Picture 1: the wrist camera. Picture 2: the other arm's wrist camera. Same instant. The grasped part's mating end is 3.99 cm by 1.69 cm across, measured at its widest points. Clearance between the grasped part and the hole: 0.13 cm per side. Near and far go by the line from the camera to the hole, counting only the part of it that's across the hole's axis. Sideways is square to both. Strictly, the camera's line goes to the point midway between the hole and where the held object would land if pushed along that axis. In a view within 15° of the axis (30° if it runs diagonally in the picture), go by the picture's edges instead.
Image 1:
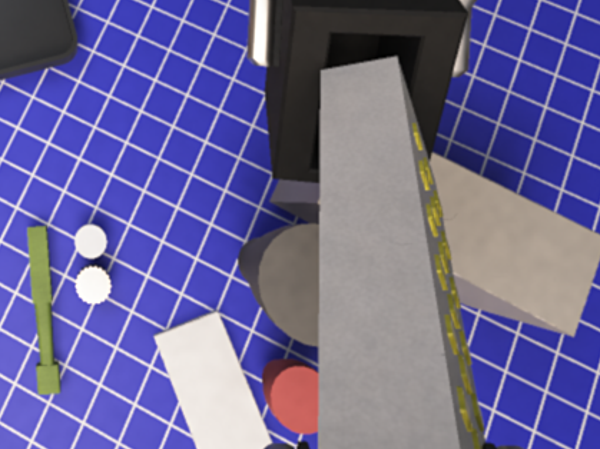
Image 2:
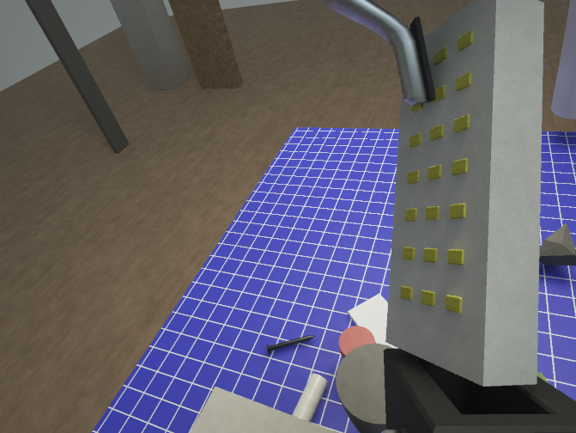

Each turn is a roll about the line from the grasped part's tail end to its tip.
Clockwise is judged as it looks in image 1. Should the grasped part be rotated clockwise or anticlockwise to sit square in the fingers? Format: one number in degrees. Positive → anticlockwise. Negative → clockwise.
-23.7
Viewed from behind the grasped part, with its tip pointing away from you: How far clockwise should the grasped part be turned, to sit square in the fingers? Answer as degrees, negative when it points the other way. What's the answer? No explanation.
23.7
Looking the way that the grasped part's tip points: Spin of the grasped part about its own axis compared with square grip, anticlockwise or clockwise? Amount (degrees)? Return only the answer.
anticlockwise, 23.7 degrees
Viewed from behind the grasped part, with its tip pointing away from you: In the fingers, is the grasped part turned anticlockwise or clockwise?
anticlockwise
